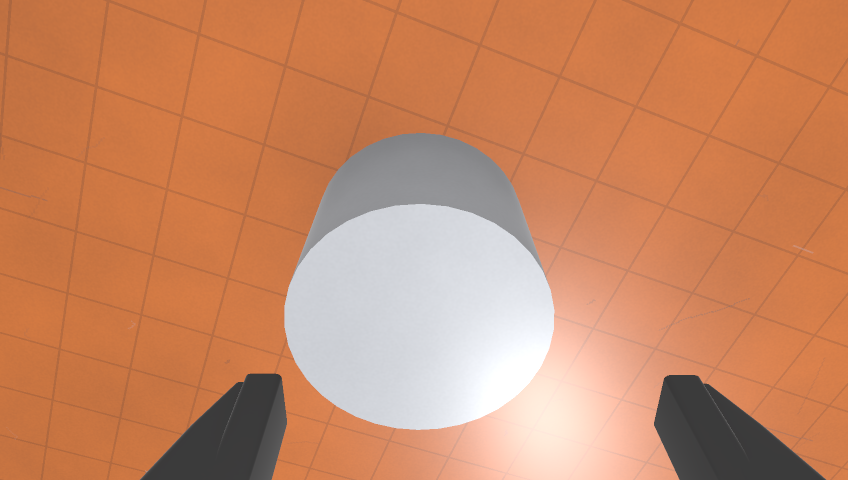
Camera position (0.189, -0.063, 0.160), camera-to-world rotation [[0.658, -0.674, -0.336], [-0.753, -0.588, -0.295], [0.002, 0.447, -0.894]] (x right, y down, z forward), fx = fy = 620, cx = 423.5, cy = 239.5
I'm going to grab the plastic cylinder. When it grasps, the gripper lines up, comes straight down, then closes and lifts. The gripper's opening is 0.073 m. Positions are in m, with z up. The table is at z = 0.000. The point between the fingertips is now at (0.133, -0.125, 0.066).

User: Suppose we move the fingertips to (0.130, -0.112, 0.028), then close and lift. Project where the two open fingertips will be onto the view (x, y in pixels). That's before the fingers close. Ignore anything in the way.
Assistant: (265, 274) and (562, 275)

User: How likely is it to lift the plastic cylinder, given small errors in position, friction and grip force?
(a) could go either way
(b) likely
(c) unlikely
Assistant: b
